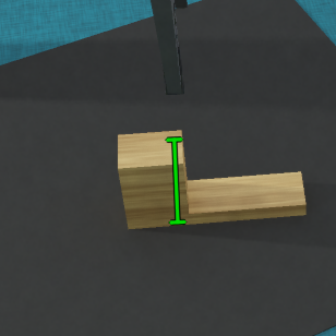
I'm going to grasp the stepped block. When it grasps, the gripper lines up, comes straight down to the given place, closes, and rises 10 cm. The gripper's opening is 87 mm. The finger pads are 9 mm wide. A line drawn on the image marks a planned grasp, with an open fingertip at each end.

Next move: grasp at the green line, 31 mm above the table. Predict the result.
It's held firmly, and lifts cleanly.
